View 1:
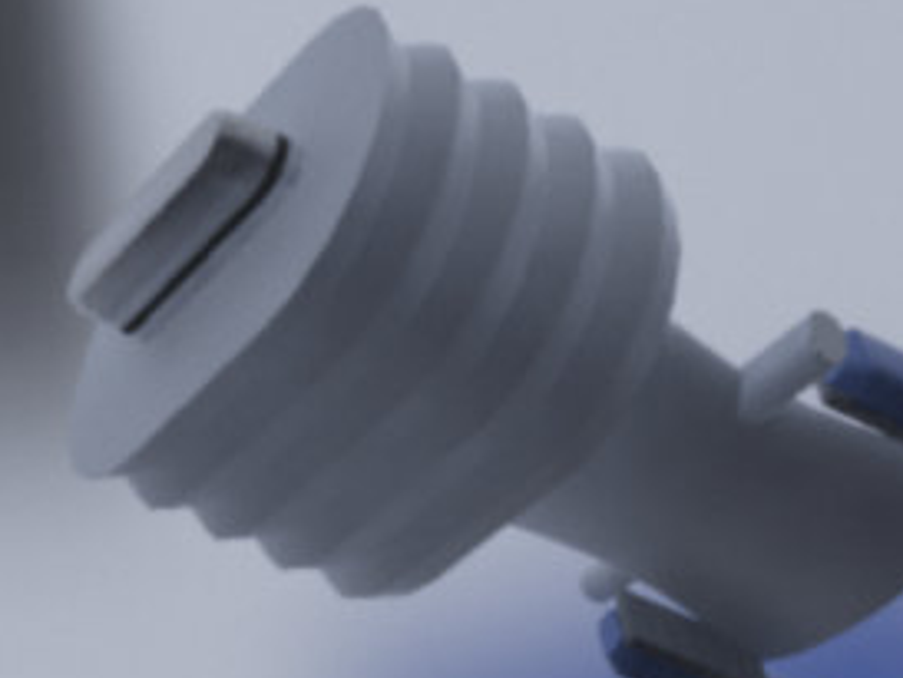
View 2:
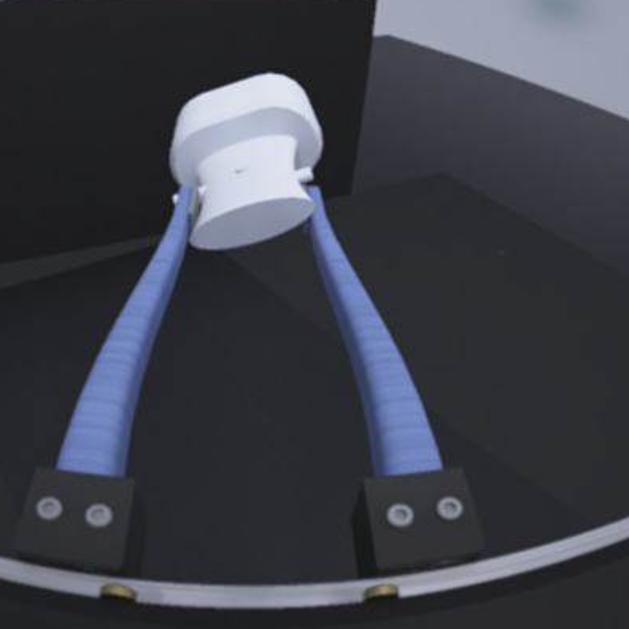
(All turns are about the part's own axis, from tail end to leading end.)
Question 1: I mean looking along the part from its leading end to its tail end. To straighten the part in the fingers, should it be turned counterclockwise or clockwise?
counterclockwise
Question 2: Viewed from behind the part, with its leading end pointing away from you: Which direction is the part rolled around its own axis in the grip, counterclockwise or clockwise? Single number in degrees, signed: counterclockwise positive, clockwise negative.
+19
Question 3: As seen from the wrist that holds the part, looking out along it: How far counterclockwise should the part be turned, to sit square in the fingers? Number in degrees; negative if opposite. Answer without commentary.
-19
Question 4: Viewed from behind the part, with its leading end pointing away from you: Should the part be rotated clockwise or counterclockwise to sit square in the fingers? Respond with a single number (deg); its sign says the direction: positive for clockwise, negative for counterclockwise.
+19
